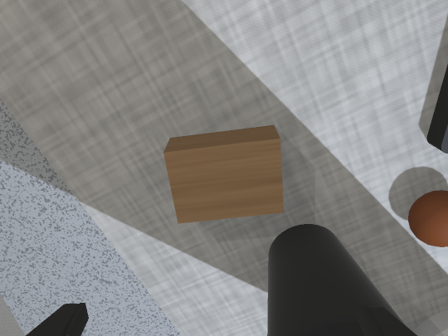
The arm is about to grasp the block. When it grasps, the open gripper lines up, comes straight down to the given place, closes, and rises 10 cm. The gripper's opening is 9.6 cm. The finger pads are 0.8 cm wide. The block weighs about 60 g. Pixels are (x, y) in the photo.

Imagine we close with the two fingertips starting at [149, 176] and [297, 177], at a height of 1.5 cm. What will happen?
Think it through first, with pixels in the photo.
Way in: clear.
The fingers overlap it by 1.5 cm from their tips.
Width at the pads: 6.9 cm
Once gripped, the pads press on it about 5° from head-on.
Weight: about 60 g
Center of mass: [225, 174], 0.2 cm horizontally from the middle of where it's gripped
The pads can hold that.
Answer: It's held firmly, and lifts cleanly.
